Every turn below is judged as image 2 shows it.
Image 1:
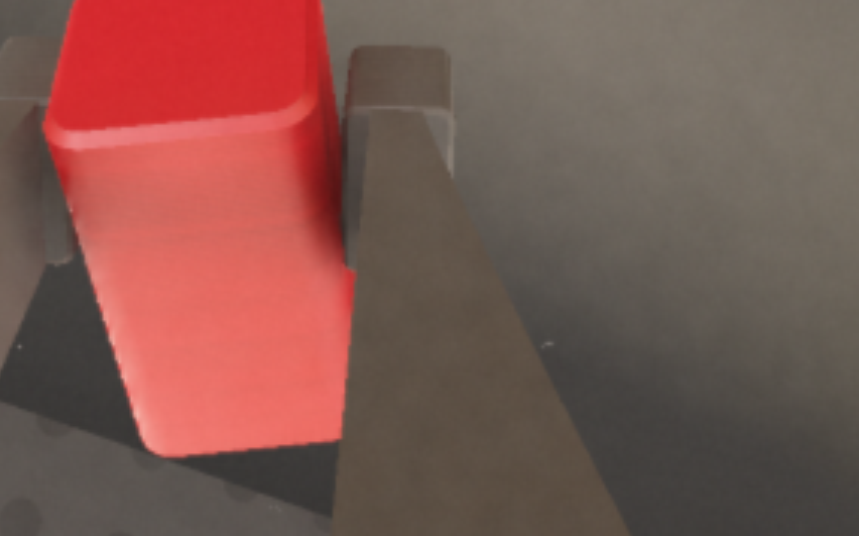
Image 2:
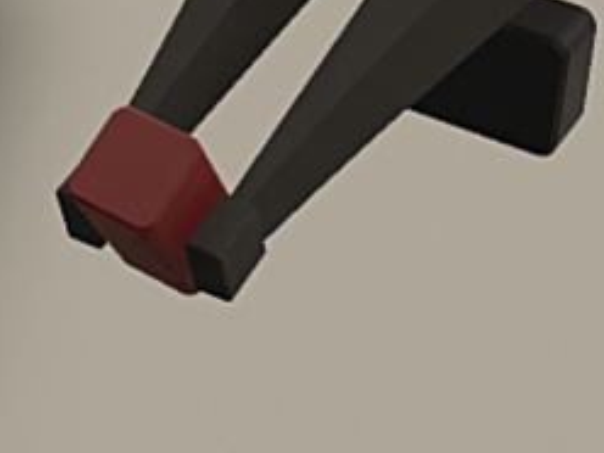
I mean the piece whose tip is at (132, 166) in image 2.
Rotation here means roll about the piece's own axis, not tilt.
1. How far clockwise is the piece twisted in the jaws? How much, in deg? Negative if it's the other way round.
4
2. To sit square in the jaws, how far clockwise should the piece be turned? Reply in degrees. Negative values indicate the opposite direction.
-4
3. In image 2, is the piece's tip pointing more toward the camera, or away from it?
Toward
